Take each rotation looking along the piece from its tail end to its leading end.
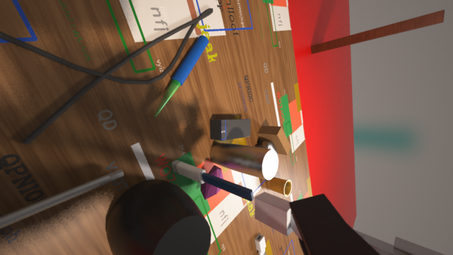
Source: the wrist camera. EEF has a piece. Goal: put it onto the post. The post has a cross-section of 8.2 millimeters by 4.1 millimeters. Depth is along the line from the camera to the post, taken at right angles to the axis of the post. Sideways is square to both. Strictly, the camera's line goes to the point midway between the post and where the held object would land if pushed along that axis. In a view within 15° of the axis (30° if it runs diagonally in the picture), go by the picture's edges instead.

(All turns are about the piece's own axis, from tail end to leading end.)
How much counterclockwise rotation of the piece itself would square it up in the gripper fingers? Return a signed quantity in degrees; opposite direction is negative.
25
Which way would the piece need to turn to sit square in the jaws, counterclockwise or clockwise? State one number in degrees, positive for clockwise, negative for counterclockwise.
-25
